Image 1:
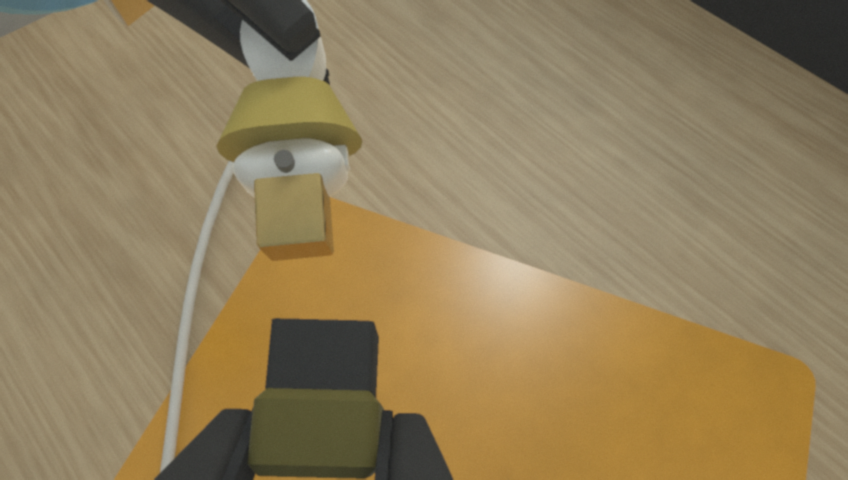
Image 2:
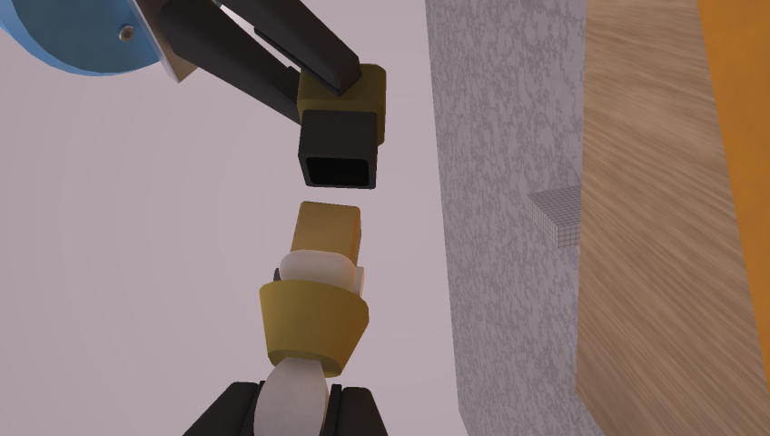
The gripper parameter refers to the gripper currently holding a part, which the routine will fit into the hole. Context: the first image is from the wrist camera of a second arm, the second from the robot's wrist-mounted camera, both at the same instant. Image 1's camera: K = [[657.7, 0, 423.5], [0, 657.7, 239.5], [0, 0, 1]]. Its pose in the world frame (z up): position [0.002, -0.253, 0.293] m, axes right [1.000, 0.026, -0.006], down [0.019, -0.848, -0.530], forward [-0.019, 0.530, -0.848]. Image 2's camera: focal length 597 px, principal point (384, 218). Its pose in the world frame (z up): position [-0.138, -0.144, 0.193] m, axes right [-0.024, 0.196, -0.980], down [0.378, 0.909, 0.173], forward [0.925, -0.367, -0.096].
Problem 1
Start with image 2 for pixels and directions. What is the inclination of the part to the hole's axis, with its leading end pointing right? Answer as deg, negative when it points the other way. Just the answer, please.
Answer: +5

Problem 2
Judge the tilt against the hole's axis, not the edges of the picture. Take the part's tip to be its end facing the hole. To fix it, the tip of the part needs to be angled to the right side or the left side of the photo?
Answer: It needs to be angled to the left side.

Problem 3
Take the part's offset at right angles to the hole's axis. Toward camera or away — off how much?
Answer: 6.6 mm toward the camera.

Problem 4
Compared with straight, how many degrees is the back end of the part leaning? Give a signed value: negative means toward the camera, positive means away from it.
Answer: -7°

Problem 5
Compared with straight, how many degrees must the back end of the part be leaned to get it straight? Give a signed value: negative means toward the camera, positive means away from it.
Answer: +7°
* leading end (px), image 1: (297, 251)
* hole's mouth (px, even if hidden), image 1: (328, 328)
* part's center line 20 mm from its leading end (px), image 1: (291, 147)
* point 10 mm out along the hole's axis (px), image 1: (332, 273)
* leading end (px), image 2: (332, 217)
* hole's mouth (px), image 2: (338, 172)
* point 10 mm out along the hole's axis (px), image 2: (335, 212)
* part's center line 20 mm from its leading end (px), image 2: (315, 308)
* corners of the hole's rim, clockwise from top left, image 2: (304, 156), (368, 159), (369, 186), (311, 184)
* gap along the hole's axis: 13.9 mm
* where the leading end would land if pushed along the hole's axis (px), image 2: (337, 158)
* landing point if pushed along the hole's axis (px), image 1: (290, 328)

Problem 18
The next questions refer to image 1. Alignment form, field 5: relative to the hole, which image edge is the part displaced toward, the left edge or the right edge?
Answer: Left edge

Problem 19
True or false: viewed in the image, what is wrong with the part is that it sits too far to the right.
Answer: False

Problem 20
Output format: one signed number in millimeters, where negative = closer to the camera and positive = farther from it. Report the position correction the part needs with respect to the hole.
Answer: -1.3

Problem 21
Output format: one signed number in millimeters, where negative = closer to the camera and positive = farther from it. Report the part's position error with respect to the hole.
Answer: 1.3
